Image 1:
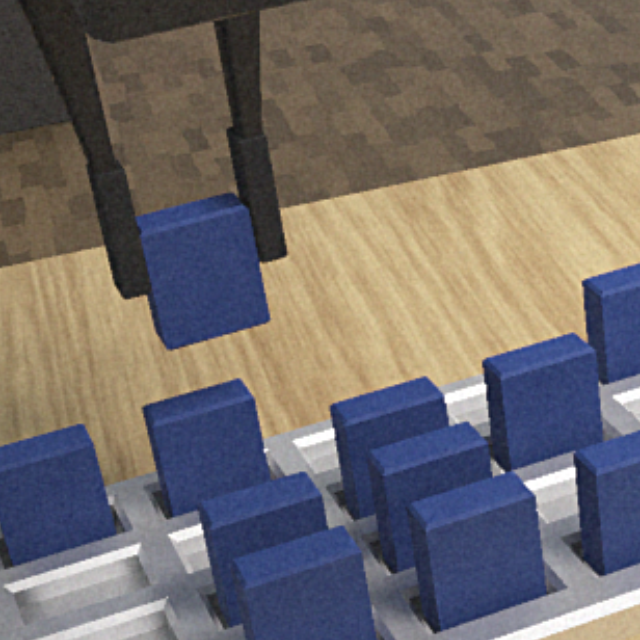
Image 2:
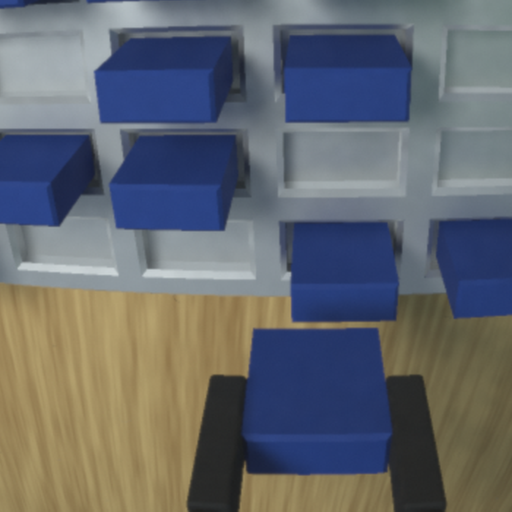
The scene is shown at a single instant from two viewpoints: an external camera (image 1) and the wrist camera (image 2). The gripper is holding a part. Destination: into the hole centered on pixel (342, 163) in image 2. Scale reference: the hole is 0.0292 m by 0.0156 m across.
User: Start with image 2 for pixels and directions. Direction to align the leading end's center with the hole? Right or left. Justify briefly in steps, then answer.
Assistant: Leading end at (315, 346), hole at (342, 163)
Gap along the axis ≈ 42.1 mm
Pushed straight in, it lands at (315, 239)
Its miss has a component of 29.3 px left
Scale that way ≈ 3.95 px/mm
Offset = 29.3 / 3.95 = 7.4 mm
Answer: right
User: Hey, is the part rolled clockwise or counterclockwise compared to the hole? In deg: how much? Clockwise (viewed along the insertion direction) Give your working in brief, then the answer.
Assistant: Across its leading end, its midline runs from (259, 345) to (371, 345)
Matched to the hole, that would run from (259, 346) to (371, 345)
So it's rolled about 0°
Answer: 0 degrees
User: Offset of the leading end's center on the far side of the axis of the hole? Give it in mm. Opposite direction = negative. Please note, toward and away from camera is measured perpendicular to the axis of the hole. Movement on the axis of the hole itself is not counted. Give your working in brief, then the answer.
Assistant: Image 2: leading end at (315, 346), hole at (342, 163)
Image 1: leading end at (213, 329), hole at (244, 532)
Let g be the gap along the axis, d the offset away from image 2's camera, and s the offset to the right in image 2
s ≈ -7.4 mm
In image 2 it looks 37.2 mm out along the axis: 0.42 g + 0.9 d + 0.05 s = 37.2
In image 1 it looks 47.8 mm out along the axis: 0.85 g + 0.51 d - 0.11 s = 47.8
Solving: g = 42.0 mm, d = 22.2 mm
Answer: 22.2
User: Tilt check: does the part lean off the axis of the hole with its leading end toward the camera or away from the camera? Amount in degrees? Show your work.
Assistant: Leading end at (315, 346)
20 mm back along its center line: (316, 418)
If it were straight, that would be at (315, 416)
The difference has a component of 1.2 px away from the camera
At about 3.59 px/mm, that's 1.2 / 3.59 = 0.3 mm
Its rear end leans asin(0.3 / 20) = 1° that way, so its leading end points toward the camera
Answer: toward, 1 degree
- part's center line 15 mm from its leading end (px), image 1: (200, 270)
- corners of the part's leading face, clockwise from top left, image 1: (160, 335), (255, 308), (266, 323), (170, 350)
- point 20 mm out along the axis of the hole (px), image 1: (229, 459)
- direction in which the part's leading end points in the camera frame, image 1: [0.12, 0.86, 0.49]
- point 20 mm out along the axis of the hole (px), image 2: (345, 202)
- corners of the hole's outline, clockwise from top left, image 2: (282, 134), (402, 133), (399, 191), (284, 191)
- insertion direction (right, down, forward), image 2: [0.00, -0.36, 0.93]
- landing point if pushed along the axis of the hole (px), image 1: (245, 482)
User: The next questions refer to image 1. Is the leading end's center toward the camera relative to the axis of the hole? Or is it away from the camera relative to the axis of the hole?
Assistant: away
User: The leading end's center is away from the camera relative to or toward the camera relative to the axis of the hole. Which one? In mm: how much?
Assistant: away, 22.8 mm
